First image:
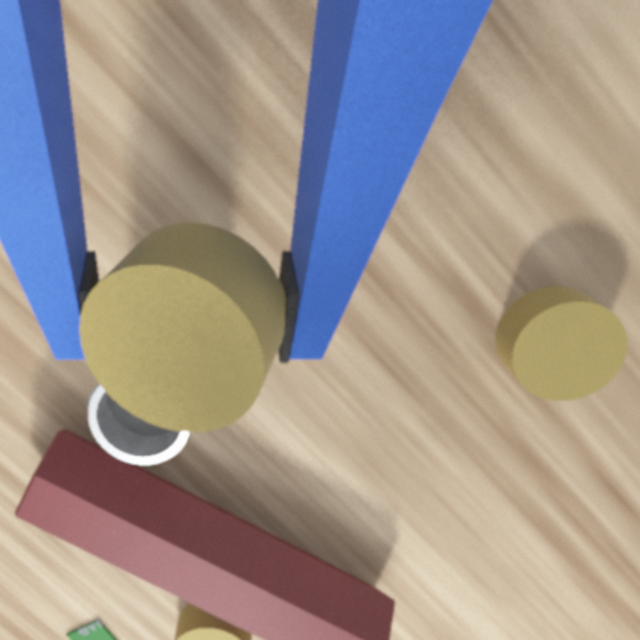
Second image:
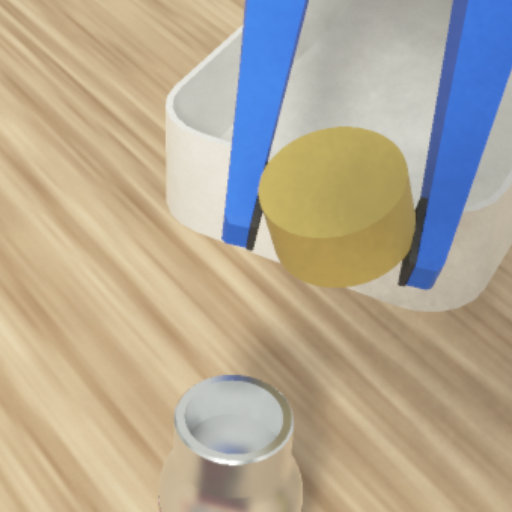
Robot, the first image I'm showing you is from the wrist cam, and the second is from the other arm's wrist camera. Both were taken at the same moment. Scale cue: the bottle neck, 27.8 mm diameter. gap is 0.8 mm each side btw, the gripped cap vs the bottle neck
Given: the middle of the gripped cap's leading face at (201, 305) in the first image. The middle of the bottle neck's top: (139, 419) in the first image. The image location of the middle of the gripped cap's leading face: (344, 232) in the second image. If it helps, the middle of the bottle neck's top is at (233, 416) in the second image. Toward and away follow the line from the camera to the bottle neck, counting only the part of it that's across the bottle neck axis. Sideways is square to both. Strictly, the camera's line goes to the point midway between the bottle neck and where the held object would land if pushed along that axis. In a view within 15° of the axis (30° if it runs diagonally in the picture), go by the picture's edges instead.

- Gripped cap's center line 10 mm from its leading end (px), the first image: (184, 331)
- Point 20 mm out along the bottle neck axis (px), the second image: (236, 354)
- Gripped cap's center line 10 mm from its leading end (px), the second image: (337, 204)
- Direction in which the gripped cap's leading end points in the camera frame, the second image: [0.27, 0.62, 0.74]
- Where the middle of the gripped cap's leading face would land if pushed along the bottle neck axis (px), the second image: (334, 313)
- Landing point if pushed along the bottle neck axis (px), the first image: (213, 271)
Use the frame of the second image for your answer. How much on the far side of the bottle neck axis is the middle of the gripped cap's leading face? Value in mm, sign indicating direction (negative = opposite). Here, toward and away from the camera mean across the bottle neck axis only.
38
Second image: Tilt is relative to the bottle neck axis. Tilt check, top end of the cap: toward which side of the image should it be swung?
Right
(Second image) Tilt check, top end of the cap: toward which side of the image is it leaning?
Left
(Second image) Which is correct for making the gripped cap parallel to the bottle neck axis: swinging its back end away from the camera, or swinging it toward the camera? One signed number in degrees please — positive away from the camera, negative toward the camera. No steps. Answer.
11
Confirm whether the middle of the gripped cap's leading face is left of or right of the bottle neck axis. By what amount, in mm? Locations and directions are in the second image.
Right, 22 mm
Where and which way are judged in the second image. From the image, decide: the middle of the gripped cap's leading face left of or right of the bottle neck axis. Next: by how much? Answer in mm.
Right, 22 mm
